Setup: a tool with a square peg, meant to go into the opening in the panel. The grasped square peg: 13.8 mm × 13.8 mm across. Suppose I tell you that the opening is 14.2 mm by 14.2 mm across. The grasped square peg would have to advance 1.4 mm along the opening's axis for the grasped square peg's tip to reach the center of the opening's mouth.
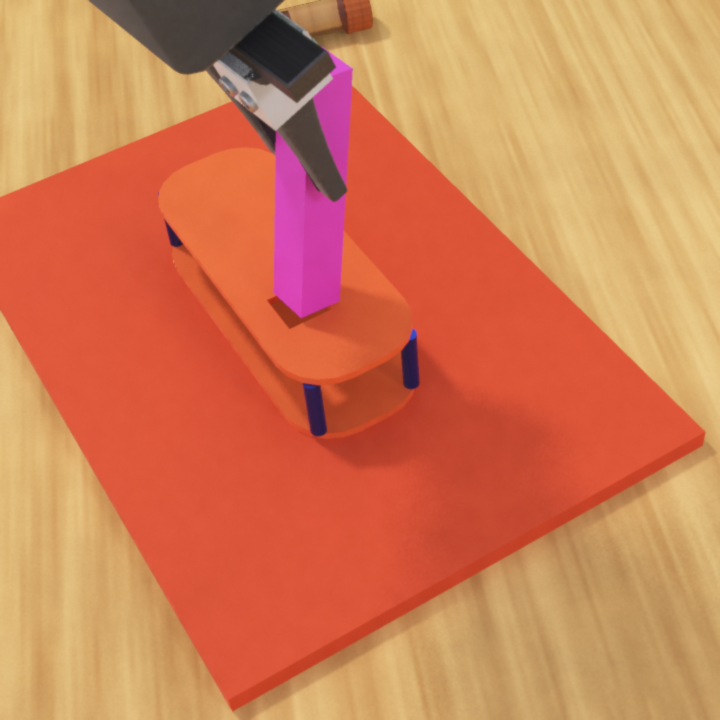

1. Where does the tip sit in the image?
[306, 296]

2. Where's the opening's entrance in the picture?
[299, 304]

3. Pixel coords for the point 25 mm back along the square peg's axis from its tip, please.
[309, 227]

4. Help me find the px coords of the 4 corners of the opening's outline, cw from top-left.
[266, 300], [308, 280], [332, 309], [289, 329]

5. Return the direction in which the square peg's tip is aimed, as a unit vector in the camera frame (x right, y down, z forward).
[-0.05, 0.74, 0.67]

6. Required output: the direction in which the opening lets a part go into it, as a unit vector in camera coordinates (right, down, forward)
[0.07, 0.66, 0.75]

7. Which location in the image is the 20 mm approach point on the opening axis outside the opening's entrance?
[291, 255]

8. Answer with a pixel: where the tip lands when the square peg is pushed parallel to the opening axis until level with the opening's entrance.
[307, 300]

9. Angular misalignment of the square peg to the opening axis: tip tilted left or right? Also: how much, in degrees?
8 degrees left

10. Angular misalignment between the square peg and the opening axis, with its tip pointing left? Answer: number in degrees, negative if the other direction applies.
+8

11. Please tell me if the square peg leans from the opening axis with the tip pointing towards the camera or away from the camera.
Towards

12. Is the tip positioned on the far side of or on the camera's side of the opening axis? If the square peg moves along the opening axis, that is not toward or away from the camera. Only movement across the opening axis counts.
Far side

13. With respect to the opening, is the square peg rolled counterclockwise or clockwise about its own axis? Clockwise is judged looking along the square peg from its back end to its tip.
Counterclockwise

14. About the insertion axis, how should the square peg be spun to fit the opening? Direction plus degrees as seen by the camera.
CW 7°

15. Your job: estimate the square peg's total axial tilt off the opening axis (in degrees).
10
